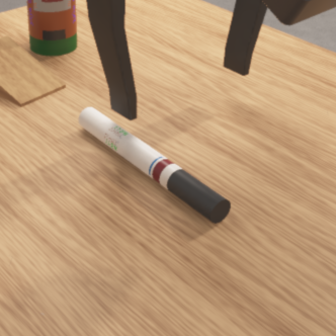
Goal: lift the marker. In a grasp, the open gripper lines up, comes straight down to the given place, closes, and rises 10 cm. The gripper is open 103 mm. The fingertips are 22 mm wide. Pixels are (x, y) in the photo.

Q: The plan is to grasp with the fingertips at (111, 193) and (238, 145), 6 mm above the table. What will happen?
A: It's held firmly, and lifts cleanly.
